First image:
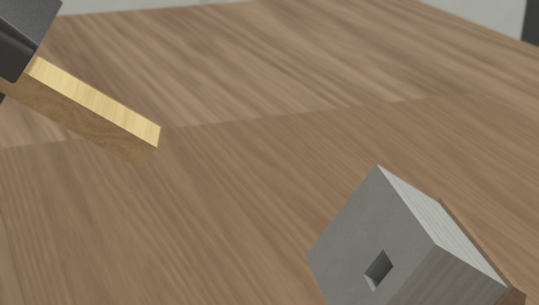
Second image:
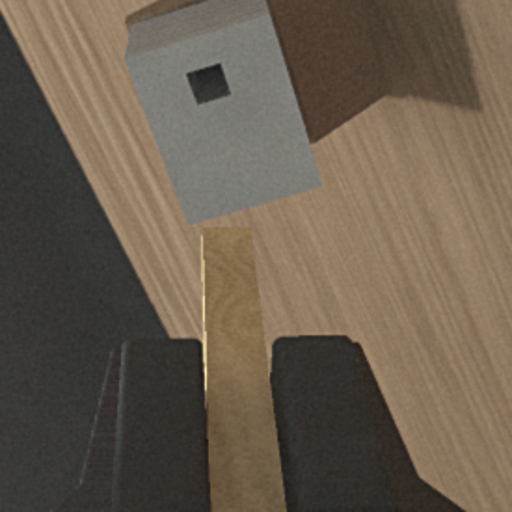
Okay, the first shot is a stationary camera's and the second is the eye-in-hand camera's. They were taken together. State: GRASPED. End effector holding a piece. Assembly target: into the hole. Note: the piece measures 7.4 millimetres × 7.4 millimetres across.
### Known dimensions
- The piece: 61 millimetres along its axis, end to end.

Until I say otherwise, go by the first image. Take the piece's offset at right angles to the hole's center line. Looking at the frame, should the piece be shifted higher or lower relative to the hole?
Higher
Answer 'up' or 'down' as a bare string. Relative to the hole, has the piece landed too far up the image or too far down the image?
down
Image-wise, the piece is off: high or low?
Low
